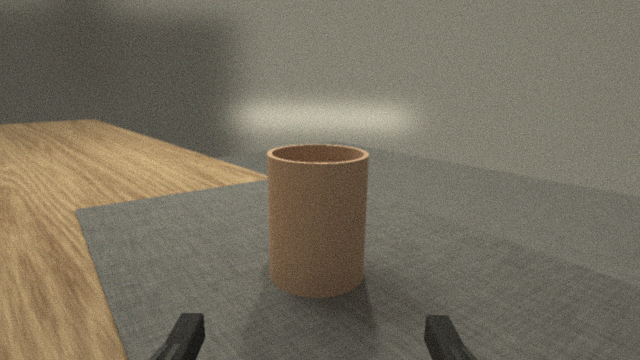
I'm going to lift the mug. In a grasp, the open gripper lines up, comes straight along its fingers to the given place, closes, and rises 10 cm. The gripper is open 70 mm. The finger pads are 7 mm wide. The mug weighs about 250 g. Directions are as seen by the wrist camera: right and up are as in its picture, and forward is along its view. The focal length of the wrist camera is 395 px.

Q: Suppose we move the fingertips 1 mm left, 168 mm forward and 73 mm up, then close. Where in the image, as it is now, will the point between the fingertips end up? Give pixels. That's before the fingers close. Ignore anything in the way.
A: [316, 144]

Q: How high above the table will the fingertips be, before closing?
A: 112 mm

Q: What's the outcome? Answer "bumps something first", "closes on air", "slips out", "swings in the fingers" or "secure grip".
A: closes on air

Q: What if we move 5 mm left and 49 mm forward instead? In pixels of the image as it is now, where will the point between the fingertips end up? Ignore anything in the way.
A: [305, 285]

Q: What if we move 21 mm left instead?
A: [248, 326]

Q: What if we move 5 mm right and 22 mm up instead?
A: [331, 258]

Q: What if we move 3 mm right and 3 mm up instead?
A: [323, 318]
